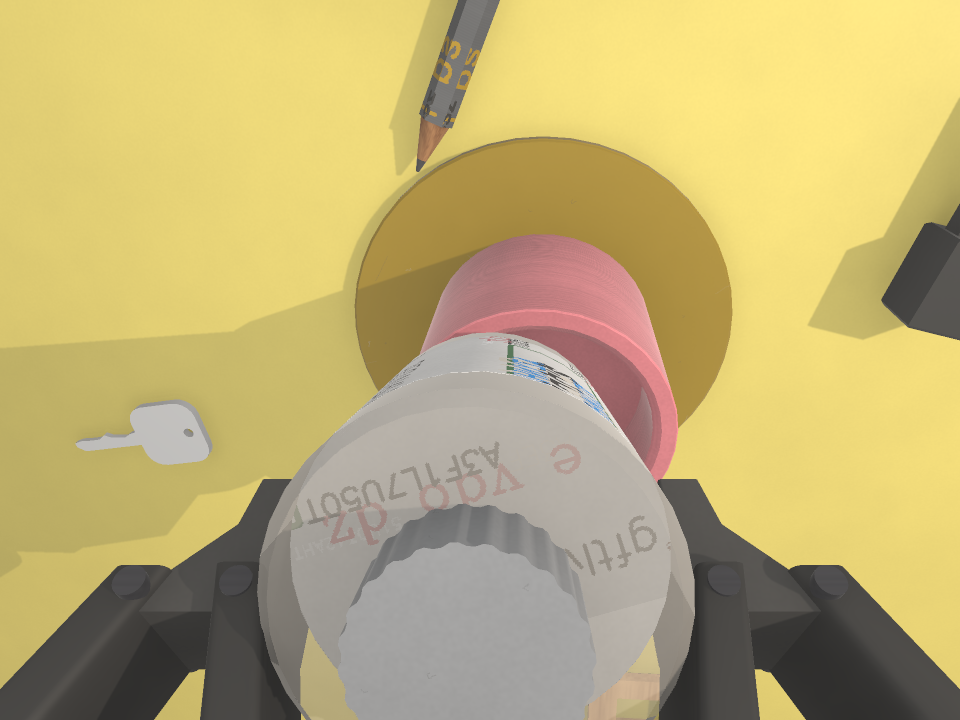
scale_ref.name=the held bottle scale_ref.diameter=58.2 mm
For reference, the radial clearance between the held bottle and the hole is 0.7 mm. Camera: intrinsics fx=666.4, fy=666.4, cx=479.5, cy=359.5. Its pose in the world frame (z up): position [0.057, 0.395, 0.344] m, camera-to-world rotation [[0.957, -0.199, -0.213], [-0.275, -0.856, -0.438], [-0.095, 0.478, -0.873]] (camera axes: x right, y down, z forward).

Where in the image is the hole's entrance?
(536, 435)

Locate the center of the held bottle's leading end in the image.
(490, 450)

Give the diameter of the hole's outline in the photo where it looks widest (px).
230

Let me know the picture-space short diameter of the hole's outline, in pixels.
188

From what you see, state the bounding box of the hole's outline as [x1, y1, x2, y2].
[424, 333, 653, 522]

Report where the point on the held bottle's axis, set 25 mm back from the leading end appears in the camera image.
(486, 483)

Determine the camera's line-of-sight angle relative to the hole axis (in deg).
35.0

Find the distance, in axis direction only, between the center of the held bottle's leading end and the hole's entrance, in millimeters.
11.9

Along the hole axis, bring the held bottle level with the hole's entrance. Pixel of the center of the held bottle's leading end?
(494, 423)

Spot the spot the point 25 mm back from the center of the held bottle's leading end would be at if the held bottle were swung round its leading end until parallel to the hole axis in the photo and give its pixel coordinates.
(481, 520)

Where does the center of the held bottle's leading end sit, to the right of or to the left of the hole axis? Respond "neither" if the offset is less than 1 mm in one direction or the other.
Left

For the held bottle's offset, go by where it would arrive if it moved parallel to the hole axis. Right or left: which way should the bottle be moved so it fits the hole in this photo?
right

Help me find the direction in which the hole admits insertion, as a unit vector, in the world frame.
[0.00, 0.00, -1.00]

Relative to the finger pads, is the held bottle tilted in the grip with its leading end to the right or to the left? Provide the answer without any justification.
Right

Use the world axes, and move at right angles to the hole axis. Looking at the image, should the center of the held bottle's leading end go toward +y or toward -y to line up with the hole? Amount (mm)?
6.2 mm -y

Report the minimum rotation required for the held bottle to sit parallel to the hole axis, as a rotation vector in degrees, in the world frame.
[19, -8, 0]

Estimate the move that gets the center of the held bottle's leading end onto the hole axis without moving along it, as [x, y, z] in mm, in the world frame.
[9.7, -6.2, 0.0]

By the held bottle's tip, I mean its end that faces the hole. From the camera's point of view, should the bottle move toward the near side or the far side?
Toward the far side.

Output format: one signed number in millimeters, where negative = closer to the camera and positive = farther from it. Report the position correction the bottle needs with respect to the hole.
2.8

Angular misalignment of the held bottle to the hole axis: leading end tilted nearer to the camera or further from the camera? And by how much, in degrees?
20.9° further

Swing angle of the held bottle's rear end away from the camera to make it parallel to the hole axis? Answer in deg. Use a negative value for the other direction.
20.9

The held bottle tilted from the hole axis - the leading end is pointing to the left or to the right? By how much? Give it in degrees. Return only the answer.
1.5° left
